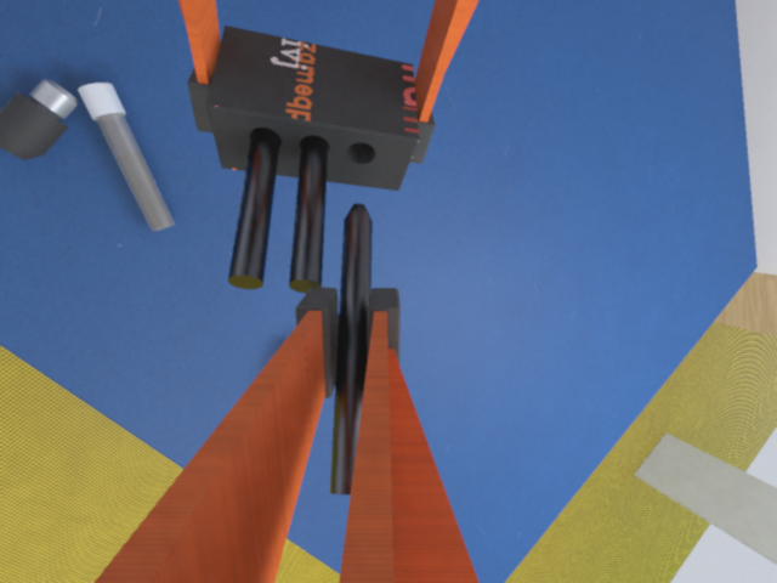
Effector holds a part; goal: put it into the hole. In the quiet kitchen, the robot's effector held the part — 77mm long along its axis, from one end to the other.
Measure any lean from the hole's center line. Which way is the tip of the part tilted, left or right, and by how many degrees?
Right, 2 degrees
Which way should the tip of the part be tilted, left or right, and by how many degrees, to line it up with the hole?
Left, 2 degrees
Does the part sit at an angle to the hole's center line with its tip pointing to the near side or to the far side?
Near side
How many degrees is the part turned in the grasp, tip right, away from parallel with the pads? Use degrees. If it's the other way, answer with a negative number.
0
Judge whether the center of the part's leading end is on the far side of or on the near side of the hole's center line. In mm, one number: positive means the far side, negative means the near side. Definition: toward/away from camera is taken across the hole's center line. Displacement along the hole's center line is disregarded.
-0.4
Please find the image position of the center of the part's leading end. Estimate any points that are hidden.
(358, 206)
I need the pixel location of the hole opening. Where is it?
(361, 153)
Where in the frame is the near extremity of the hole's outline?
(361, 142)
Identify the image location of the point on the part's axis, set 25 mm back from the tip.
(355, 284)
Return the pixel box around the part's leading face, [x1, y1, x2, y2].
[352, 203, 365, 210]
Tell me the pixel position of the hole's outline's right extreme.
(375, 154)
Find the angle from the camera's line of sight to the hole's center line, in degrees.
46
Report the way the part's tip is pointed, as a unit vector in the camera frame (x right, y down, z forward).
[0.01, -0.94, 0.34]
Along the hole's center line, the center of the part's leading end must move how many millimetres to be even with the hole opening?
21.5 mm
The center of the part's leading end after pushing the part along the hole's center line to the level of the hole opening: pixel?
(358, 152)
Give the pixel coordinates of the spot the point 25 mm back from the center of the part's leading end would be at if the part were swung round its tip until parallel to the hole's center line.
(358, 281)
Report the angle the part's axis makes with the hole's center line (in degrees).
5
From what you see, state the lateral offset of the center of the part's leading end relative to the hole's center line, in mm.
0.8
